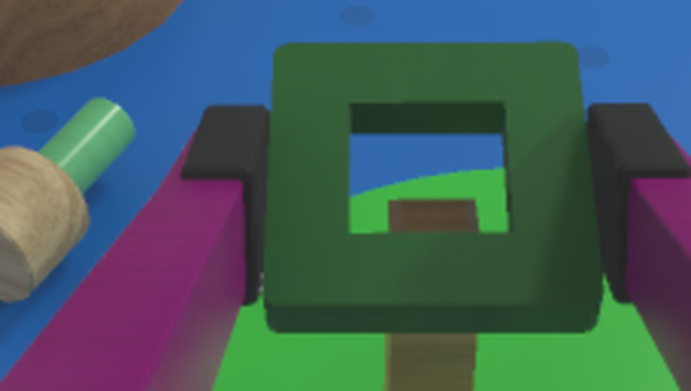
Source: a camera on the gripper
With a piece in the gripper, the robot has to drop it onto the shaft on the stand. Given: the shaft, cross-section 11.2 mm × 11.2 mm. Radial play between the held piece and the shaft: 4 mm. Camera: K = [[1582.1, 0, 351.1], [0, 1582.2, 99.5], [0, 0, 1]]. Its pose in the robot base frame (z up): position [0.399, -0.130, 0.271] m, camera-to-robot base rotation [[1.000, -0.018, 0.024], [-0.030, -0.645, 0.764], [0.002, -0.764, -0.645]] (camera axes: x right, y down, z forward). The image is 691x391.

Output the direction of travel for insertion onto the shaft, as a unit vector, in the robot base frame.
[0.00, 0.00, -1.00]

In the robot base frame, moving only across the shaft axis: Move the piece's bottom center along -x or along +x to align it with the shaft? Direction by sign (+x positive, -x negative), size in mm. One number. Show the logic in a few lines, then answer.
Move right ≈ 1.1 mm, along [0.99, -0.10, 0.00]
Move farther from the camera ≈ 0.3 mm, along [0.10, 0.99, 0.00]
x: 1.1 × 0.99 + 0.3 × 0.1 = 1.1 mm
Final answer: 1.1

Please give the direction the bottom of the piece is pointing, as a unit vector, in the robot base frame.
[0.02, 0.20, -0.98]

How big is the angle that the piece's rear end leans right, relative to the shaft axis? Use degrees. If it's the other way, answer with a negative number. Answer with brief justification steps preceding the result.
Bottom at [427, 197]
10 mm back along its center line: [429, 149]
If it were straight, that would be at [430, 136]
The difference has a component of 0.1 px left
At about 8.42 px/mm, that's 0.1 / 8.42 = 0.0 mm
Its rear end leans asin(0.0 / 10) = 0° that way
Final answer: 0

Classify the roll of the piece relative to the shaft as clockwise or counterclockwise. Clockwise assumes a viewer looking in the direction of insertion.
Clockwise

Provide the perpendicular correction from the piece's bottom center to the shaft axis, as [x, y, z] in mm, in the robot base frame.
[1.1, 0.2, 0.0]

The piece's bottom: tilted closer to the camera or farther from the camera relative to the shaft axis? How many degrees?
12 deg farther

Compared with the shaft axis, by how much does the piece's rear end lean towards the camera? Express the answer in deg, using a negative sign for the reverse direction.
12

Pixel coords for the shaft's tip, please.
[435, 220]

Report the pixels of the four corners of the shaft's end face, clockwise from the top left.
[402, 199], [464, 197], [469, 242], [405, 243]

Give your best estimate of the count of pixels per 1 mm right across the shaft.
8.0

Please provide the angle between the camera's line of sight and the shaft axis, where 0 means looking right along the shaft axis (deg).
46

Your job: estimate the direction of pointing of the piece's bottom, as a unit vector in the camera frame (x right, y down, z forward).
[0.01, 0.62, 0.79]

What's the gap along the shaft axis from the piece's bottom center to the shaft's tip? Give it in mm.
4.2 mm

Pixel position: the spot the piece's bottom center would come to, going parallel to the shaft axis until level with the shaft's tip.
[426, 221]

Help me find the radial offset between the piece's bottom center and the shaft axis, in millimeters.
1.2
